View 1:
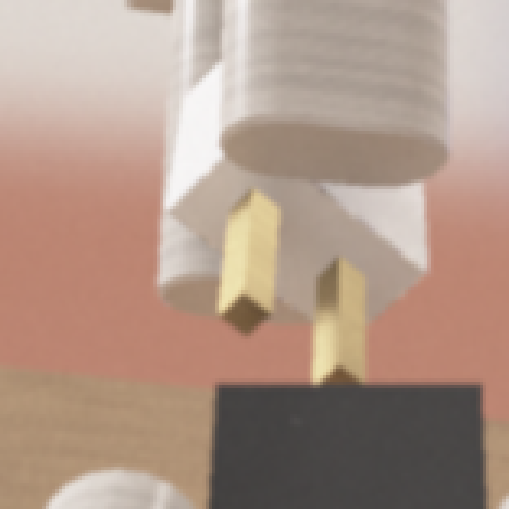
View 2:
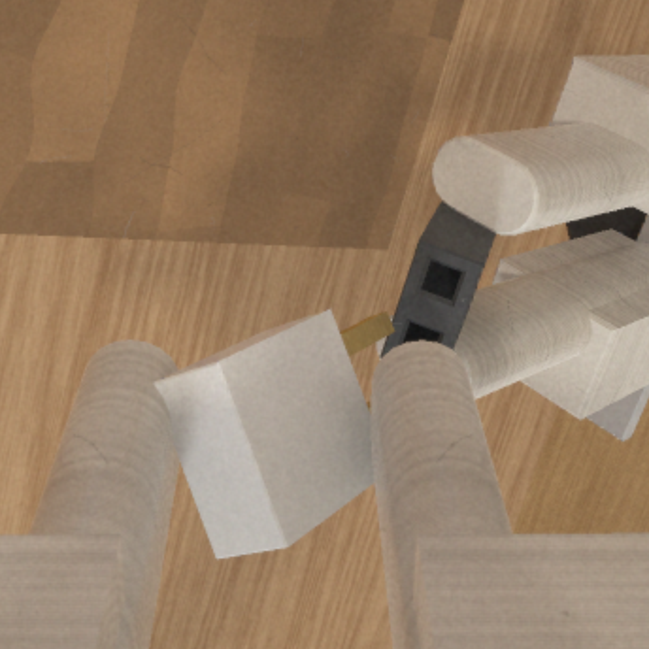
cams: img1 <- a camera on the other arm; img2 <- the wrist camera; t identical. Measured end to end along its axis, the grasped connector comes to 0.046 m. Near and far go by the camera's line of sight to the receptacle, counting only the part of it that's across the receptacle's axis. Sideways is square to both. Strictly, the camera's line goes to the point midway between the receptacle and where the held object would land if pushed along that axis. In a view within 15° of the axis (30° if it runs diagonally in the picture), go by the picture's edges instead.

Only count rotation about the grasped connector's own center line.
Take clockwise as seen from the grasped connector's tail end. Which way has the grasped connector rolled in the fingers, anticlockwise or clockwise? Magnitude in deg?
Anticlockwise, 26 deg
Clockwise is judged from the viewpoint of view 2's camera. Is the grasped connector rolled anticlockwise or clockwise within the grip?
Anticlockwise
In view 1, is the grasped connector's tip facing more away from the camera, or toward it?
Toward
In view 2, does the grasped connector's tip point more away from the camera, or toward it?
Away
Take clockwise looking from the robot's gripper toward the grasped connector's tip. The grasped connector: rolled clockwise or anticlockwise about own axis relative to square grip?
Anticlockwise
